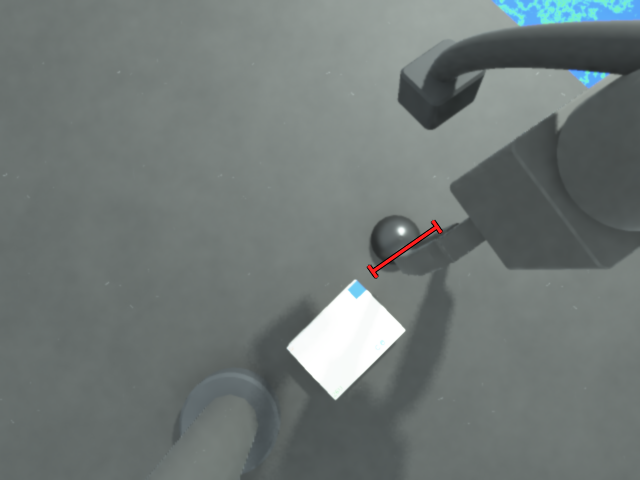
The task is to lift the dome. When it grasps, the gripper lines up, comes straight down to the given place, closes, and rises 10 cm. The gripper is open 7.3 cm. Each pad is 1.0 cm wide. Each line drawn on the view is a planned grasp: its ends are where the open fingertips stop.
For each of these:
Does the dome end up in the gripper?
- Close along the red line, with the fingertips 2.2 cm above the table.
No
